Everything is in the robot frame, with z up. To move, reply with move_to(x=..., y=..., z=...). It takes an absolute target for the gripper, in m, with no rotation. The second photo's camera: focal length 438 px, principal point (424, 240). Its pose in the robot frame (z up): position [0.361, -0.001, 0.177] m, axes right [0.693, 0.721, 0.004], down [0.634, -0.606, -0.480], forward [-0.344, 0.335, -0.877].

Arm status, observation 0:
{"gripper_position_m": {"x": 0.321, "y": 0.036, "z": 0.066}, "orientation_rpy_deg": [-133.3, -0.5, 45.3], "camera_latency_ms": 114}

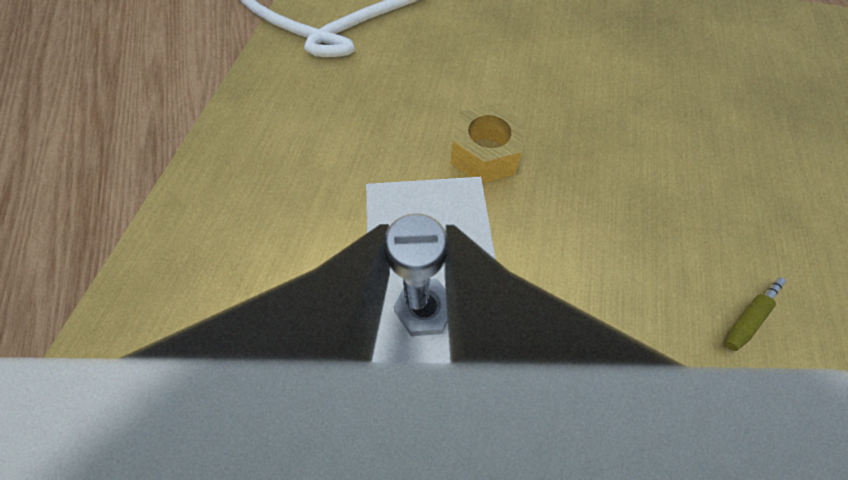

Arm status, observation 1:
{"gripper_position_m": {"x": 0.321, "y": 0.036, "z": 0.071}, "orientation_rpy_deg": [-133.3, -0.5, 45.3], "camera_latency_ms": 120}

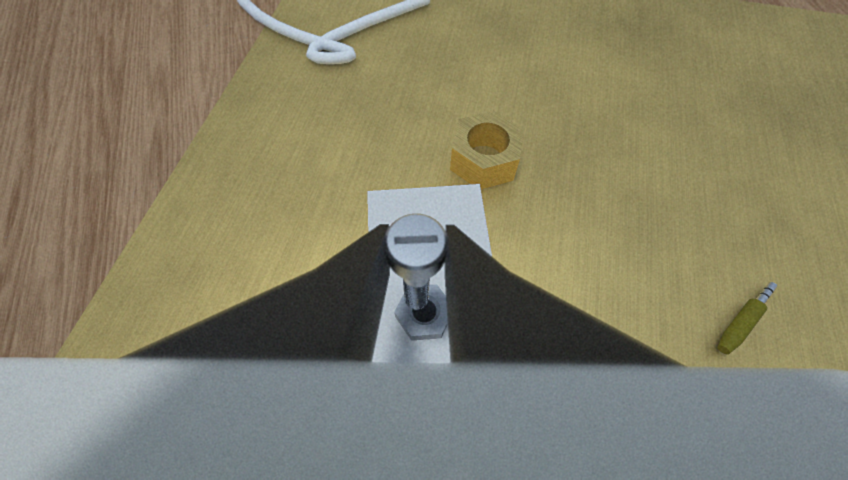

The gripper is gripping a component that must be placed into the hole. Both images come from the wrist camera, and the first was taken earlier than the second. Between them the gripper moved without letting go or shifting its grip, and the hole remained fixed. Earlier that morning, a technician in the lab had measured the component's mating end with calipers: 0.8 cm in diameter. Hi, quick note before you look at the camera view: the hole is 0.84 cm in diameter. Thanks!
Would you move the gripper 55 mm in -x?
move_to(x=0.266, y=0.036, z=0.071)
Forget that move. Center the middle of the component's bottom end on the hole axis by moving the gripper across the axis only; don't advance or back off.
move_to(x=0.324, y=0.037, z=0.071)
